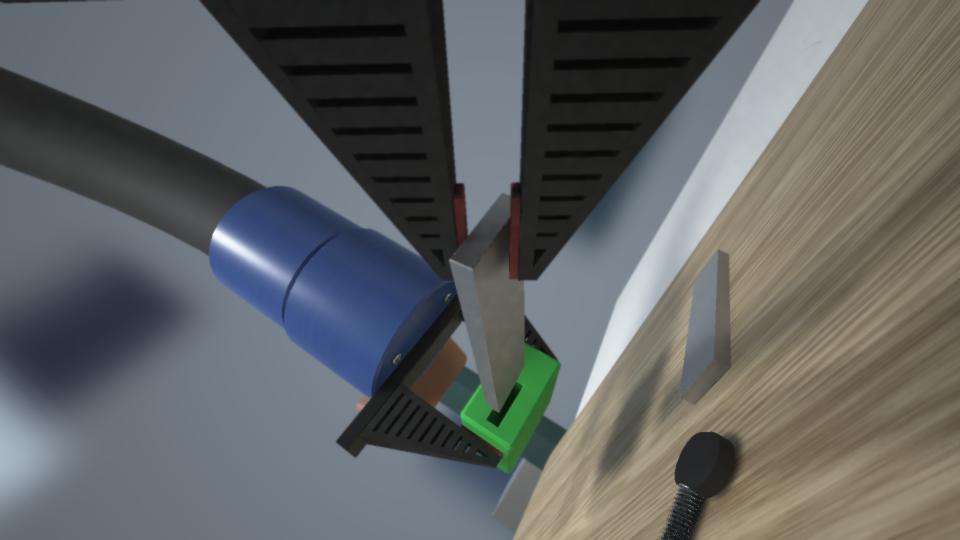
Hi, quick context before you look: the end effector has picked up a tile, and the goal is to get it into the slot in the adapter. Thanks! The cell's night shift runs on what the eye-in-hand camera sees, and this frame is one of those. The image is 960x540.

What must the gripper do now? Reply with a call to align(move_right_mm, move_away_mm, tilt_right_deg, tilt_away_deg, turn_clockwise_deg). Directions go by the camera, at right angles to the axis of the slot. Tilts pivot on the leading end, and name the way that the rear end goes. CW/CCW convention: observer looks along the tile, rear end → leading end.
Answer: align(0.1, 0.0, 3, 2, 2)
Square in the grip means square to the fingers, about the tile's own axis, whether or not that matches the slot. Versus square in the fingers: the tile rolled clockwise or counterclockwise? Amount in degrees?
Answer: Clockwise, 30 degrees
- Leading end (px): [506, 385]
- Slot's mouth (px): [505, 402]
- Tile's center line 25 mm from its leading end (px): [502, 356]
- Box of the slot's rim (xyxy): [486, 378, 523, 427]
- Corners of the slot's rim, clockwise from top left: [512, 378], [523, 385], [498, 427], [486, 419]
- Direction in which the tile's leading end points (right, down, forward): [0.08, 0.58, 0.81]
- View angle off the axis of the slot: 19 degrees
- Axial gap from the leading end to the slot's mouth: 16.4 mm
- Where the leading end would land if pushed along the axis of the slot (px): [505, 402]
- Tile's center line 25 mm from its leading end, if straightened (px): [507, 353]
